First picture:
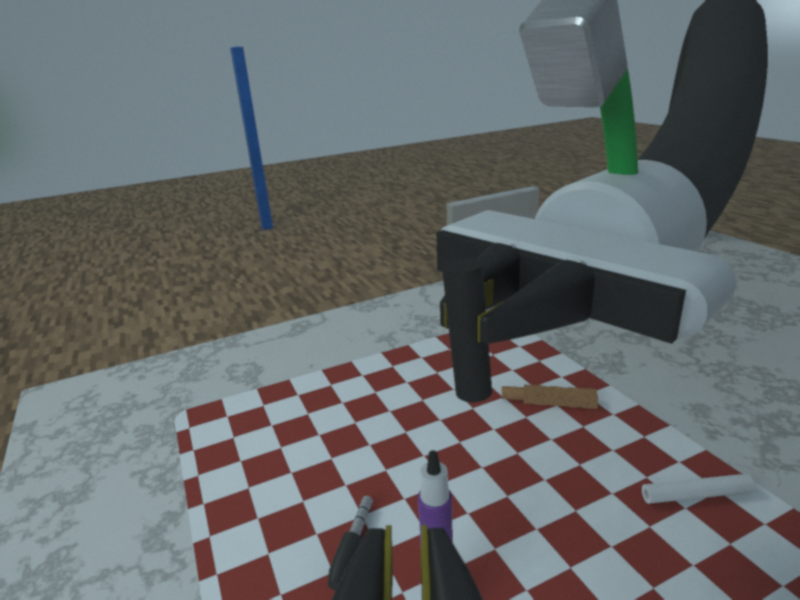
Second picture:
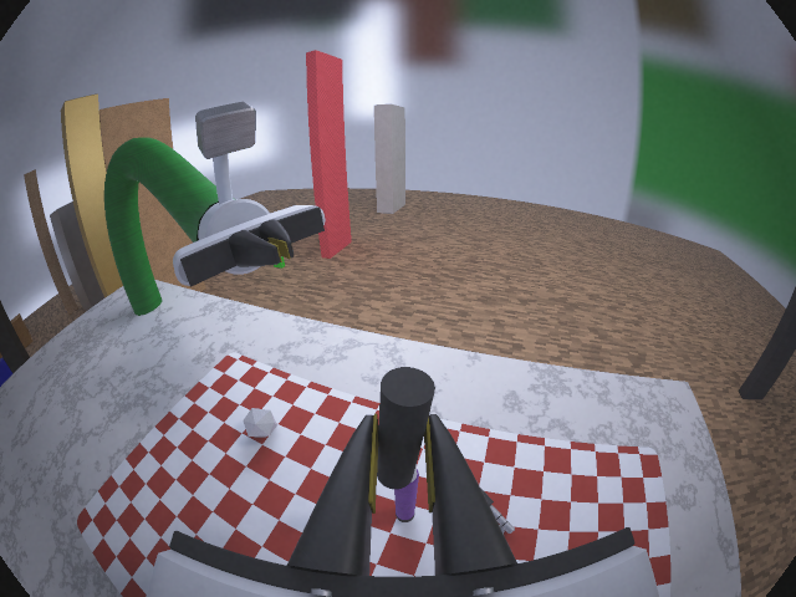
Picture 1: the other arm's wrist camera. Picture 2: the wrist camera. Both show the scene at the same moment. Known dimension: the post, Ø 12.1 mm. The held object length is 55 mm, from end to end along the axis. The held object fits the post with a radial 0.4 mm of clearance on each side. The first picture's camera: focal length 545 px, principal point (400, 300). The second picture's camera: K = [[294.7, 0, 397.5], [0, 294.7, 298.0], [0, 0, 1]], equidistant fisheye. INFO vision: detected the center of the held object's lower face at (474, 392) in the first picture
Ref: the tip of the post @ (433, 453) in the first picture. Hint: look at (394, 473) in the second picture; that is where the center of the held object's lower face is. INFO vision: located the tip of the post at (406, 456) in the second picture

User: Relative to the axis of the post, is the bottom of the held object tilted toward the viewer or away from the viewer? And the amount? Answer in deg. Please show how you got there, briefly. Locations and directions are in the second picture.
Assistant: If it were straight, the held object would be seen about 25° from end-on
It's seen about 26° from end-on
Its upper end leans 26 - 25 = 1° away from the viewer, so its bottom points toward the viewer
=> 1° toward

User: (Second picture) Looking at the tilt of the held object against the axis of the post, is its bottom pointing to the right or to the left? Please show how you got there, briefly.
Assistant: Bottom at (394, 473)
50 mm back along its center line: (406, 396)
If it were straight, that would be at (391, 399)
The difference has a component of 15.4 px to the right
At about 3.61 px/mm, that's 15.4 / 3.61 = 4.3 mm
Its upper end leans asin(4.3 / 50) = 5° that way, so its bottom points to the left
=> left

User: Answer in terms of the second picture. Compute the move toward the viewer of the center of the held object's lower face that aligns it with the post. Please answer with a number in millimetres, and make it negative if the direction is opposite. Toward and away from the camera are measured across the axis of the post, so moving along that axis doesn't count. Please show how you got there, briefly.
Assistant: The second picture: bottom at (394, 473), post at (406, 456)
The first picture: bottom at (474, 392), post at (433, 453)
Let g be the gap along the axis, d the offset away from the second picture's camera, and s the offset to the right in the second picture
s ≈ -5.3 mm
In the second picture it looks -7.6 mm out along the axis: 0.47 g + 0.88 d + 0.03 s = -7.6
In the first picture it looks 22.9 mm out along the axis: 0.75 g - 0.48 d + 0.46 s = 22.9
Solving: g = 21.1 mm, d = -19.7 mm
=> -19.7

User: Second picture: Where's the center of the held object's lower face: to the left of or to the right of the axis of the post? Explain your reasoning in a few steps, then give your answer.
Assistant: Bottom at (394, 473), post at (406, 456)
Gap along the axis ≈ 21.2 mm
Pushed straight on, it lands at (395, 491)
Its miss has a component of 11.0 px to the left
Scale that way ≈ 2.1 px/mm
Offset = 11.0 / 2.1 = 5.2 mm
=> left

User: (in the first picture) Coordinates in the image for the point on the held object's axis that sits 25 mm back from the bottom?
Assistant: (468, 337)

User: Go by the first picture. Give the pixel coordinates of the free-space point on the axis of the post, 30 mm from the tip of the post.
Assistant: (430, 391)

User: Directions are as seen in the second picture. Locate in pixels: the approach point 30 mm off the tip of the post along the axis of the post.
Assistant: (407, 423)

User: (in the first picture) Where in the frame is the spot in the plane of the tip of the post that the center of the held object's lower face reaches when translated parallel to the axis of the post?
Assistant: (474, 434)

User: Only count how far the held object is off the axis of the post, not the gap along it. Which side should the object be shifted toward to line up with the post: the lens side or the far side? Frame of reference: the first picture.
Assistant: the lens side

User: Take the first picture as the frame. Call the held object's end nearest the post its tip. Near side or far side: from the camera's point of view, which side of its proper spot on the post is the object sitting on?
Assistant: Far side
